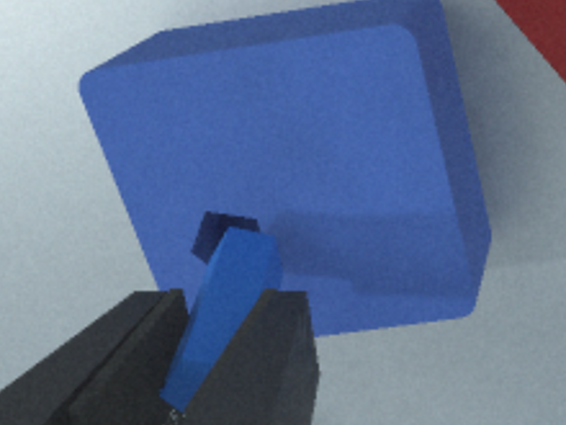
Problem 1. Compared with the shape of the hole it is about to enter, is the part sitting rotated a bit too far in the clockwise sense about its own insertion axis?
Yes
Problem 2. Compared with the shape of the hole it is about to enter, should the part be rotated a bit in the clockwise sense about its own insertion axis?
No
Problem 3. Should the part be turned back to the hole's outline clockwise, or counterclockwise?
counterclockwise
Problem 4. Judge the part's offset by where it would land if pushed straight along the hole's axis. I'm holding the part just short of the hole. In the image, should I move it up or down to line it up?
down
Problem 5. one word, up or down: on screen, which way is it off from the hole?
up
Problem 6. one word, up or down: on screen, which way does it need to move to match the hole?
down
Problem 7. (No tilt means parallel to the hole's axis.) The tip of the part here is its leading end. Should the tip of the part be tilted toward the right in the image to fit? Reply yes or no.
yes
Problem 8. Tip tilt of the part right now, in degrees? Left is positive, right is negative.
+7°
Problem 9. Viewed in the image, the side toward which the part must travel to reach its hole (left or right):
Left
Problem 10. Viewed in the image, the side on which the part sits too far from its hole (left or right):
Right
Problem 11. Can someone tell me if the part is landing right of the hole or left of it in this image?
It's landing right of it.
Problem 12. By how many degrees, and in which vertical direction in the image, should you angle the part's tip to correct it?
6° down
